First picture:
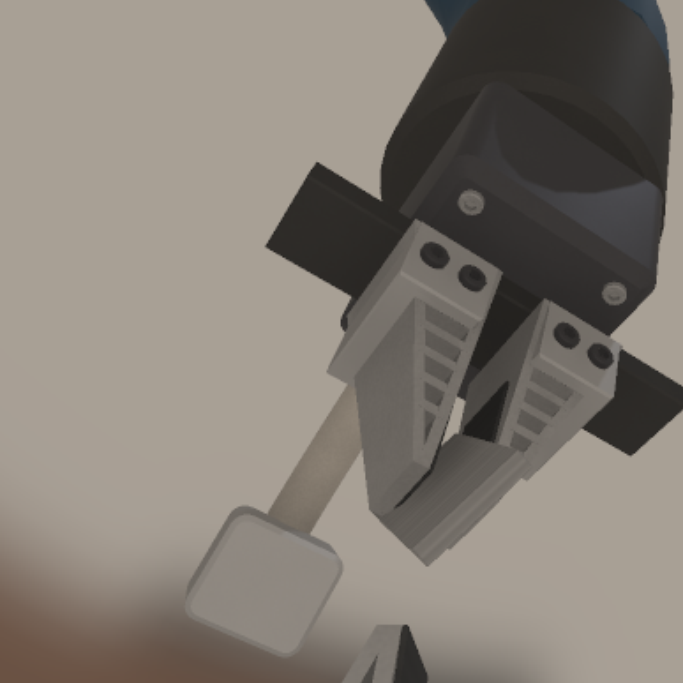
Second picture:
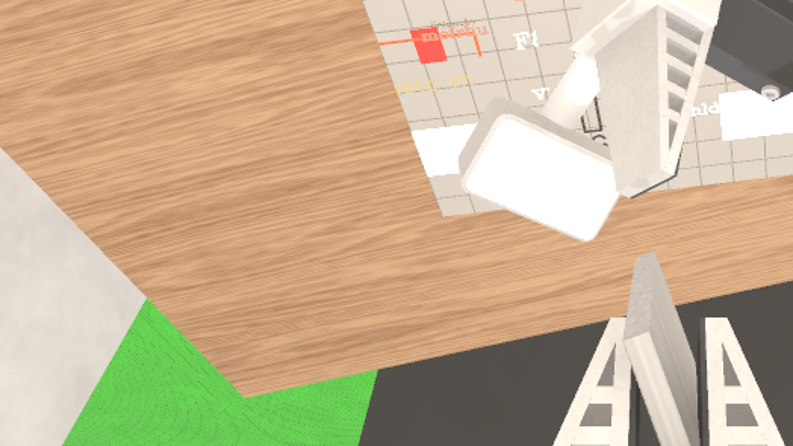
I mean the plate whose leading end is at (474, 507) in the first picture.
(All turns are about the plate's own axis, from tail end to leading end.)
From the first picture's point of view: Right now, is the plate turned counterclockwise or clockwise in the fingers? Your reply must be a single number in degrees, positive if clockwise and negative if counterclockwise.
20
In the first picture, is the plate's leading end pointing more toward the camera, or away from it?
Toward
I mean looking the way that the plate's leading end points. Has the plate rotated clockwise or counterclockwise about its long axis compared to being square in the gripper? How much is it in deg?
20° counterclockwise
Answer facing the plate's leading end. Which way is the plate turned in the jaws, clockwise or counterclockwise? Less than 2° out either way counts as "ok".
Clockwise
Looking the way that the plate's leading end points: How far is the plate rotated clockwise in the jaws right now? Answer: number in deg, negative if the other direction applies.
-20
